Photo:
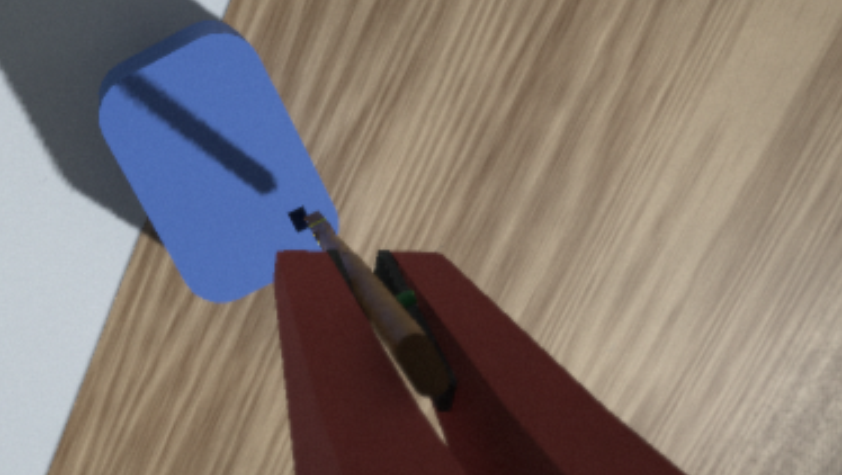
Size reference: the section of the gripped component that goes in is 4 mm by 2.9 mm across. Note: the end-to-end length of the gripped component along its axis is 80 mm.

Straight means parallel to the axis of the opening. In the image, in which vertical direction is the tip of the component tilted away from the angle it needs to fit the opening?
Down
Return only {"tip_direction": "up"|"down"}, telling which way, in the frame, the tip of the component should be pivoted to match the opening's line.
{"tip_direction": "up"}
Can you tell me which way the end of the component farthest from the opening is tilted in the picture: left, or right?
Left
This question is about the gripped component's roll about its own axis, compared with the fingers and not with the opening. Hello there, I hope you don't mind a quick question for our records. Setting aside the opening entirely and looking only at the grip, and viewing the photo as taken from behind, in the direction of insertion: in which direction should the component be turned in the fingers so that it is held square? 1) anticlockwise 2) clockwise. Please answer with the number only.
2
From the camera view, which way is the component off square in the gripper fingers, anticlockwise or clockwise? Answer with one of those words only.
anticlockwise
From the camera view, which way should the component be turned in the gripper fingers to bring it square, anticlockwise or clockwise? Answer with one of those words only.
clockwise
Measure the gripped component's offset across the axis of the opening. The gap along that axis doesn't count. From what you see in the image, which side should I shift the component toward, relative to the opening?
The left
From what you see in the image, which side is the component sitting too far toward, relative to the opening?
The right
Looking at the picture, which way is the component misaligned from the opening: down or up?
Up
